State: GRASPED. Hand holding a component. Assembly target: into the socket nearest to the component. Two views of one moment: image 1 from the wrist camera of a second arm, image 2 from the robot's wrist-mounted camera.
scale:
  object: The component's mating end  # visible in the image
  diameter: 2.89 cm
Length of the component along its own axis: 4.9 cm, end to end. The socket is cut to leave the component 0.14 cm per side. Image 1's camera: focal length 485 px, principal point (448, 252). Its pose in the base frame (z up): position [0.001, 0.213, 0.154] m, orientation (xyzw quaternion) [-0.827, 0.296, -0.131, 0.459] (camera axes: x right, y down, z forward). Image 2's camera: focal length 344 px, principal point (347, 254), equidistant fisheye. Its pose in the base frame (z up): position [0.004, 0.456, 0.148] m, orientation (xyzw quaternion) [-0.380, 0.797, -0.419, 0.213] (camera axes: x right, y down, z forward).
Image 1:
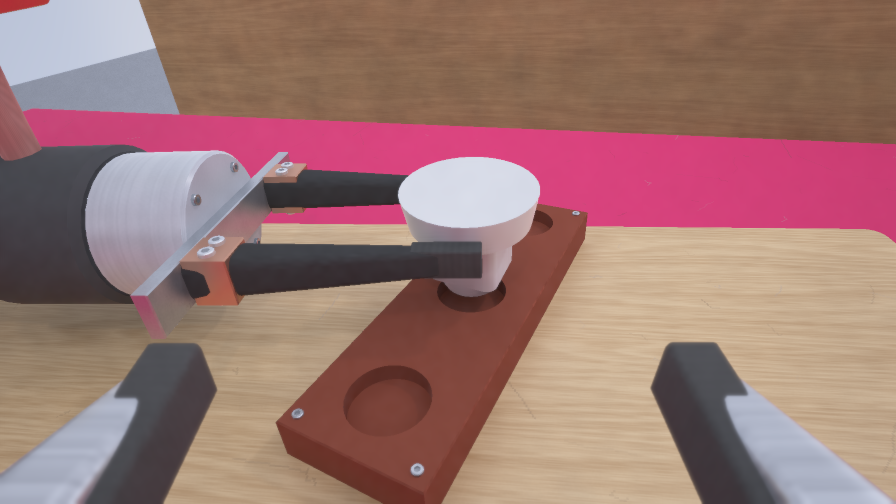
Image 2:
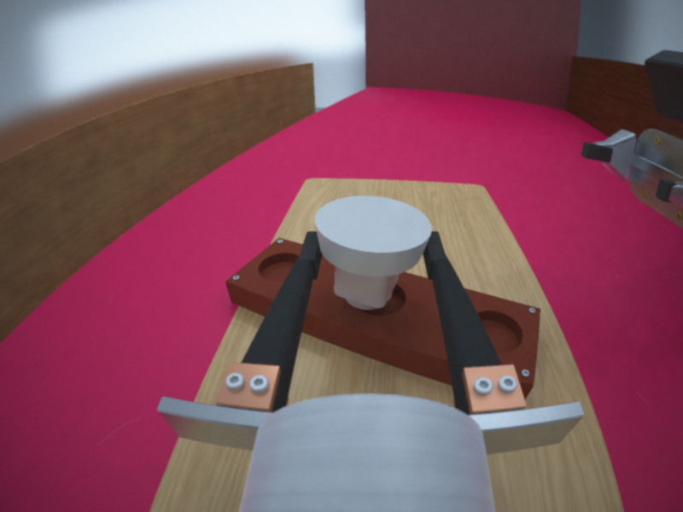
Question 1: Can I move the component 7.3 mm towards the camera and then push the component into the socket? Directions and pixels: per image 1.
No. Tilt the component's back end 4 degrees away from the camera, pivoting on its tip. Then make that move, and guide it straight in.
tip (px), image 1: (471, 278)
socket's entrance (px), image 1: (471, 290)
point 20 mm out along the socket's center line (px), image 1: (470, 253)
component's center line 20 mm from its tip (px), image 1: (470, 244)
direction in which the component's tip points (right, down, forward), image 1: [0.06, 0.80, 0.60]
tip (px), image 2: (366, 295)
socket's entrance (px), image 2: (378, 296)
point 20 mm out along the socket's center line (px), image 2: (380, 268)
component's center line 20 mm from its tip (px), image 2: (369, 266)
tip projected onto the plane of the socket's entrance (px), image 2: (366, 296)
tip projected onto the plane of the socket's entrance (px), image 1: (471, 280)
